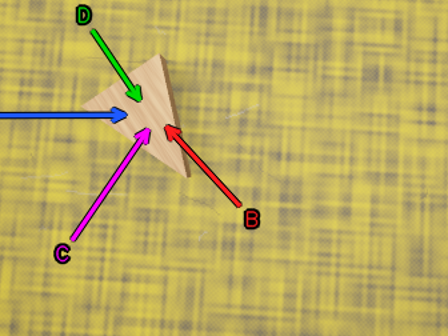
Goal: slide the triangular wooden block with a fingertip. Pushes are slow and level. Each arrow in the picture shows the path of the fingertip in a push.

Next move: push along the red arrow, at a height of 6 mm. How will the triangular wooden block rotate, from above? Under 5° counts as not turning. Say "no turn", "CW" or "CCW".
CW
